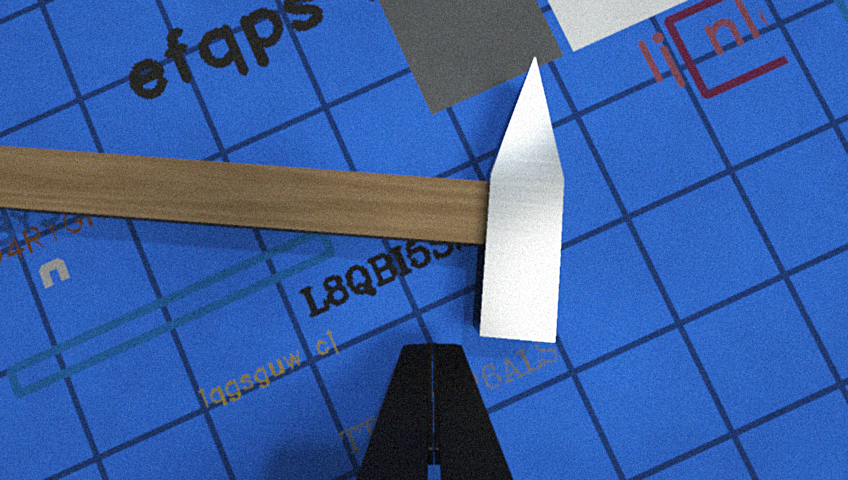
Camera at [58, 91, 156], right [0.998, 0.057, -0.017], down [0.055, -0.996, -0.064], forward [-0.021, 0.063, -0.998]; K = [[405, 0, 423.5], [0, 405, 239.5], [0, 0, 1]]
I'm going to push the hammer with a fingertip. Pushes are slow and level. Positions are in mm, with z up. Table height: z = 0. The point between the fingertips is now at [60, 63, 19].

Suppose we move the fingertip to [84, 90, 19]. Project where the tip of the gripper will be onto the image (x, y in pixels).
[508, 274]

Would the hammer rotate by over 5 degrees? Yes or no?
Yes
